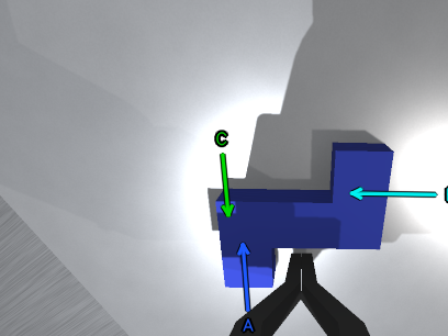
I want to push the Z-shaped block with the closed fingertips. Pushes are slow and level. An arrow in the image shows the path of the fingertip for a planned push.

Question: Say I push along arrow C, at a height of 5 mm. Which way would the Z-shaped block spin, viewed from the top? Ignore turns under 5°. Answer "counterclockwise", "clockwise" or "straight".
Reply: counterclockwise
